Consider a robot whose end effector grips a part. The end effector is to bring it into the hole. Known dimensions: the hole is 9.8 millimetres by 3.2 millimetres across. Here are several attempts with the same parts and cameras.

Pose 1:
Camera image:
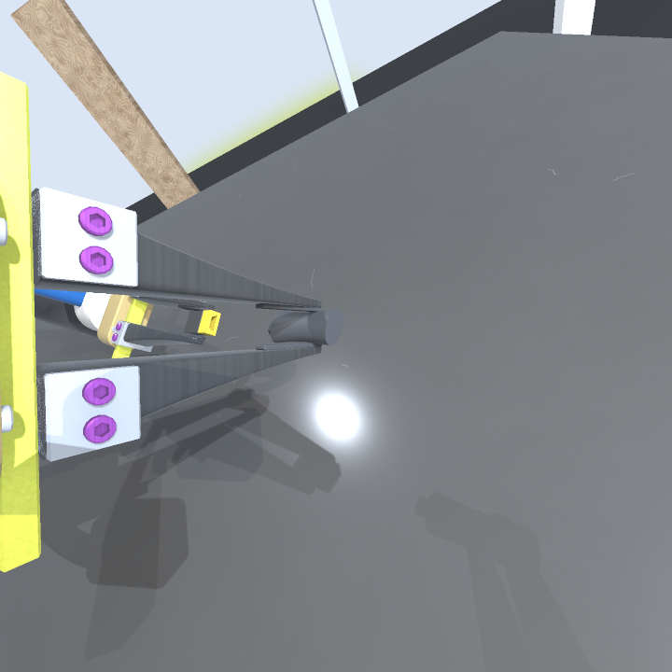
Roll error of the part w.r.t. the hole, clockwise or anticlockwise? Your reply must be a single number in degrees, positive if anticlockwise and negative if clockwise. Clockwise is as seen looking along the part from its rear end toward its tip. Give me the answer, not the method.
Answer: -14.8
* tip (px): (271, 326)
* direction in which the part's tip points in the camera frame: [-0.80, -0.02, 0.60]

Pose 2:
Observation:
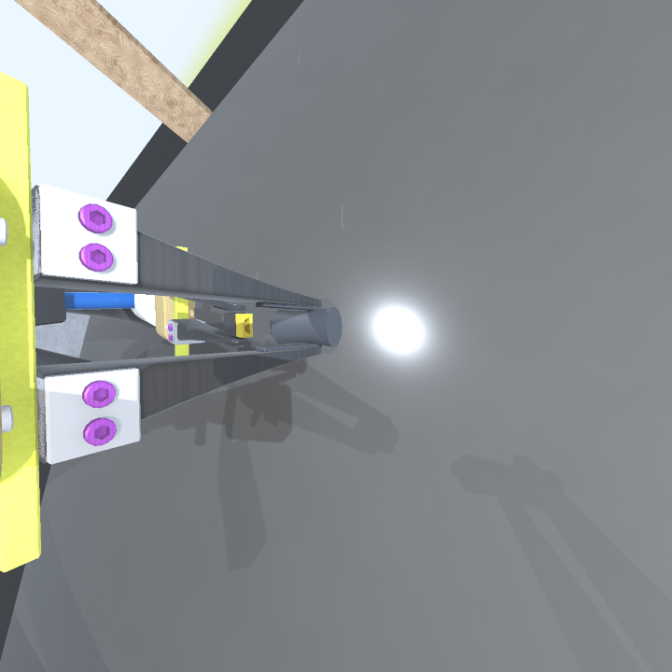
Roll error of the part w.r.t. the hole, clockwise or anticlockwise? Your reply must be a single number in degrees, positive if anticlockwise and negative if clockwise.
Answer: -3.6
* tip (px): (271, 326)
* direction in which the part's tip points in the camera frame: [-0.80, -0.02, 0.60]

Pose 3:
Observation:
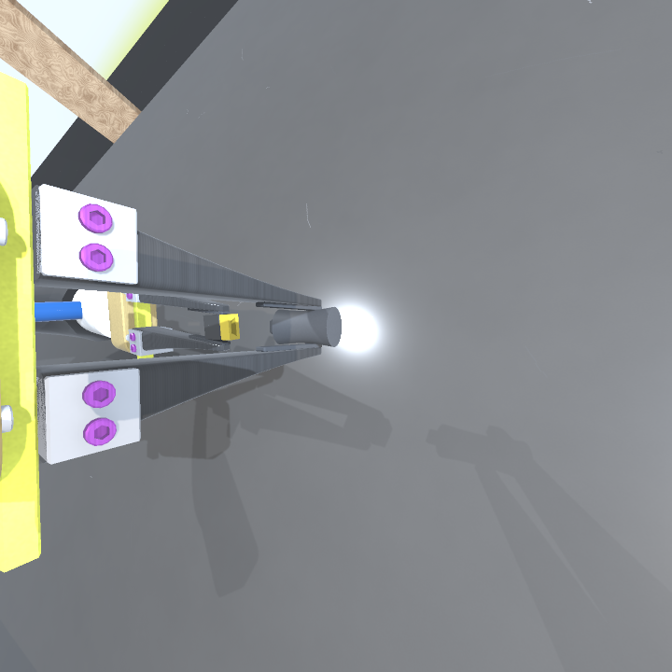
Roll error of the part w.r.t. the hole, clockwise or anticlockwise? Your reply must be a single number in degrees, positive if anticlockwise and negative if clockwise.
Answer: -5.3
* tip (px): (271, 326)
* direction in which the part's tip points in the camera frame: [-0.80, -0.02, 0.60]

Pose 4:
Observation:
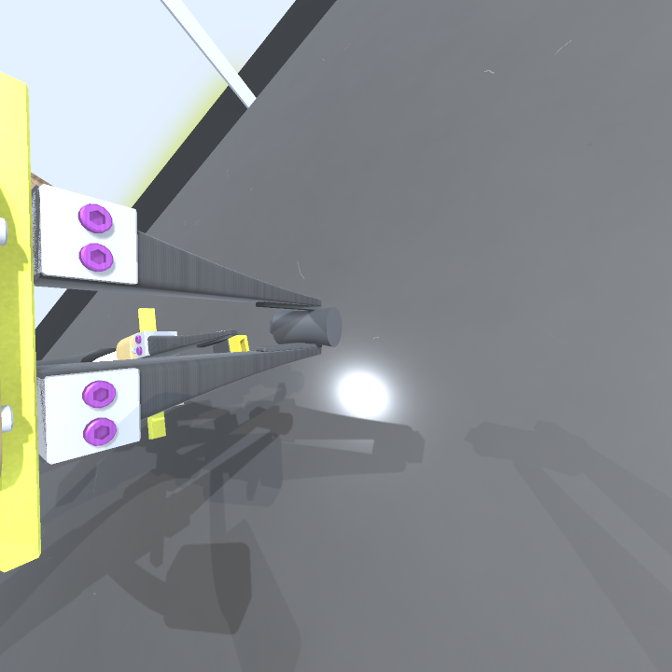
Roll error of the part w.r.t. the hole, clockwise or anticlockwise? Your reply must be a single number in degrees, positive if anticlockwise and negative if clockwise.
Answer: +1.1
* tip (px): (271, 326)
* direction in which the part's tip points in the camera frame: [-0.80, -0.02, 0.60]

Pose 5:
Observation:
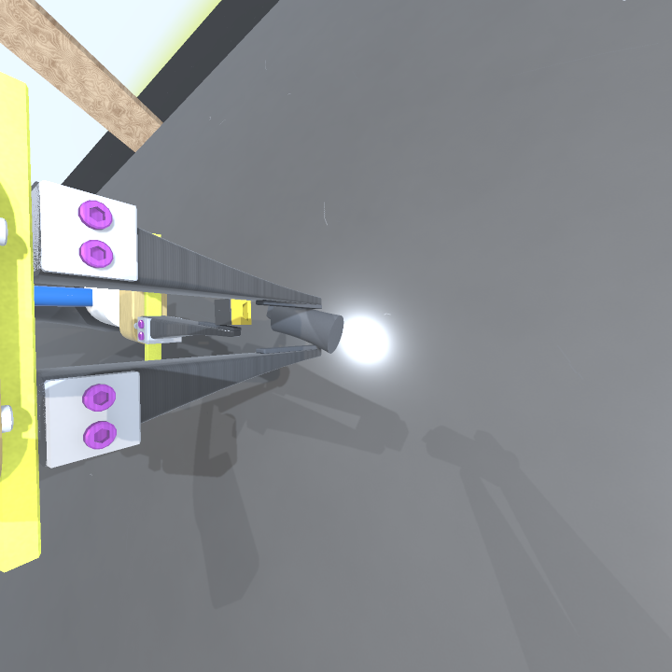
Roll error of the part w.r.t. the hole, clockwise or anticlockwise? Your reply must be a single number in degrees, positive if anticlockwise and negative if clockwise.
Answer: -1.9
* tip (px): (268, 310)
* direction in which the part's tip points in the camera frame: [-0.82, -0.31, 0.48]
